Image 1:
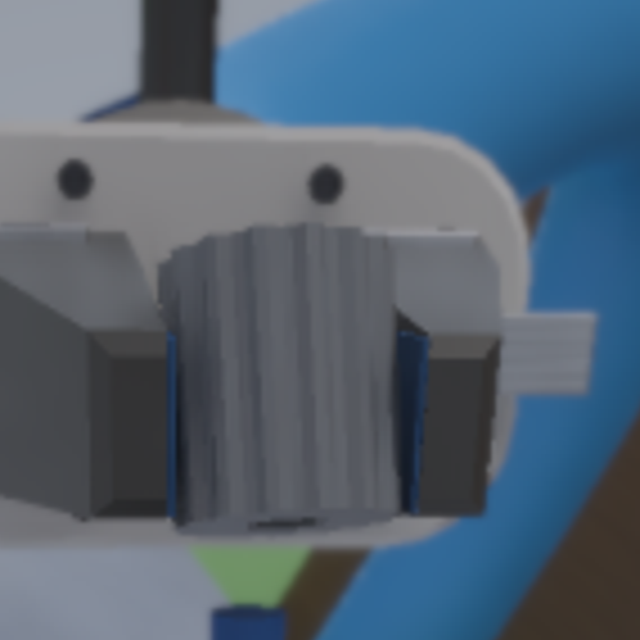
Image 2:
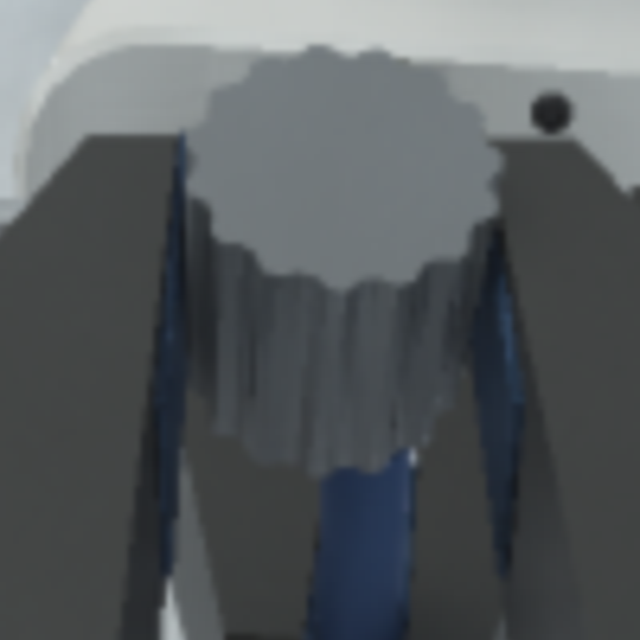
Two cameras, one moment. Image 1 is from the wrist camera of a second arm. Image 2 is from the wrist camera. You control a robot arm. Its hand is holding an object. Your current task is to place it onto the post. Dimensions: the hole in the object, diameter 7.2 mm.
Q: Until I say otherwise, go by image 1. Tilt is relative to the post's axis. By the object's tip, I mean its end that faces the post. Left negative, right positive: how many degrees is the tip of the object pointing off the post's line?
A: 4°

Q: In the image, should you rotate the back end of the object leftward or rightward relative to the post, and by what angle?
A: Rightward, 4°

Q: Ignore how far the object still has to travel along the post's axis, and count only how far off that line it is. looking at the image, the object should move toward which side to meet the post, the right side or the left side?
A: the left side

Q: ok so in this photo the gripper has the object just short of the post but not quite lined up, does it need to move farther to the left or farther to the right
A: farther to the left

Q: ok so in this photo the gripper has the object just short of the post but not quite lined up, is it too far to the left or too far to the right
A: too far to the right

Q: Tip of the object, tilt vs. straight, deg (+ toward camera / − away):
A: 14°

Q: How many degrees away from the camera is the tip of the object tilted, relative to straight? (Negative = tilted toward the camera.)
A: -14°

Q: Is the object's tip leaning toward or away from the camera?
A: It's leaning toward the camera.
